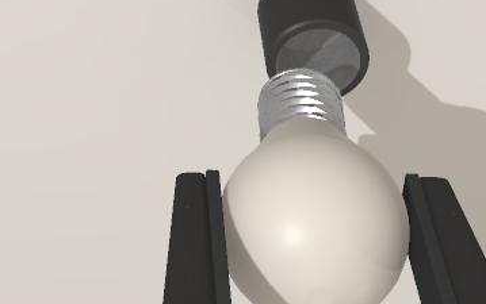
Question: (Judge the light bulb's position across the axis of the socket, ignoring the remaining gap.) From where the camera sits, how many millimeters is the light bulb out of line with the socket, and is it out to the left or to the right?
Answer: 3.7 mm, to the left
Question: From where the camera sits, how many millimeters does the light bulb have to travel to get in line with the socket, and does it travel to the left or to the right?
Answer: 3.7 mm, to the right
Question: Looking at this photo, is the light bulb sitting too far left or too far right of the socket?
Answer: It's sitting too far left.
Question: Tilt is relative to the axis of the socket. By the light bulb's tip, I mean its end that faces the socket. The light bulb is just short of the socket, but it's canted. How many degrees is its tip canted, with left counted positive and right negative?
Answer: -3°
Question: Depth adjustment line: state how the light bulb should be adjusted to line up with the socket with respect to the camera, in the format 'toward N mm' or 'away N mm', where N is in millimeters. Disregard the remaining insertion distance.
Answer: away 1.3 mm
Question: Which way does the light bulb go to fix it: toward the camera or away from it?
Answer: Away from the camera, 1.3 mm.
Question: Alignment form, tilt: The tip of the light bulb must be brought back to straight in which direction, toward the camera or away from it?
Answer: The tip must be brought back 2° toward the camera.
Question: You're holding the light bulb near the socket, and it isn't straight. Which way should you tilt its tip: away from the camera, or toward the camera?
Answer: toward
